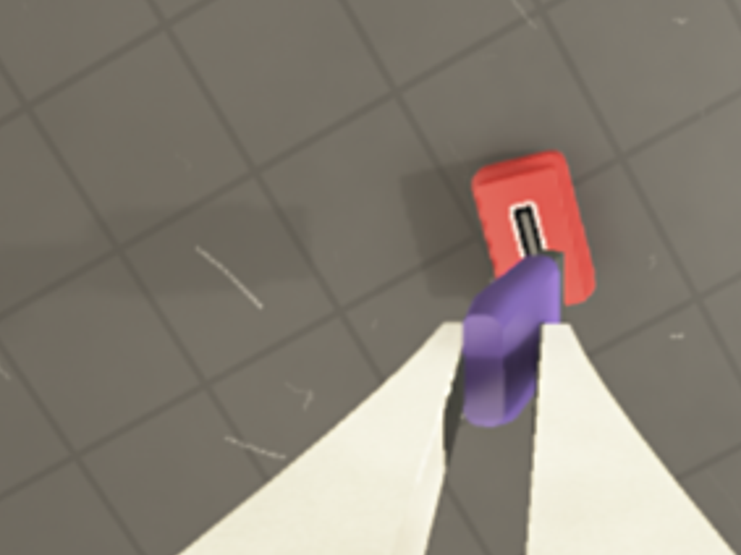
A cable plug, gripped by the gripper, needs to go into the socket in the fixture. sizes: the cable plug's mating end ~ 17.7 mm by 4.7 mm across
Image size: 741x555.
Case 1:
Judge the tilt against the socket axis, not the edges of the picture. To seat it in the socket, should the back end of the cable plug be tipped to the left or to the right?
right
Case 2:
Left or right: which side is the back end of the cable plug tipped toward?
Left
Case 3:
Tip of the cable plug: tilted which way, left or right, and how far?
13° to the right
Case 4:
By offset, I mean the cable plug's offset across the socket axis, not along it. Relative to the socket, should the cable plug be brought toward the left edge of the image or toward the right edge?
It should be brought toward the left edge.
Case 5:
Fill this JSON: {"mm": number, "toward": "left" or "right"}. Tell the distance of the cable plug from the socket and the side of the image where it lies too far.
{"mm": 6, "toward": "right"}
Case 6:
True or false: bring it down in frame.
False
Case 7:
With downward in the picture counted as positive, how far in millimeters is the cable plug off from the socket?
+1 mm
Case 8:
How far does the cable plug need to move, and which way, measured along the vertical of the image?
1 mm toward the top
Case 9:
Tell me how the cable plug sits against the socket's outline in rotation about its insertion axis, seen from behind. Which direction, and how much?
Clockwise, 14 degrees
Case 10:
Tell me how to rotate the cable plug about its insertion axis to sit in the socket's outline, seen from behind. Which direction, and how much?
Counterclockwise, 14 degrees
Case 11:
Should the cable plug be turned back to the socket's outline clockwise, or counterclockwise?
counterclockwise
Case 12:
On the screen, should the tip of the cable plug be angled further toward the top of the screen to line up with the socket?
No
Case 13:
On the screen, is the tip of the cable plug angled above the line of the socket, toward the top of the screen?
Yes
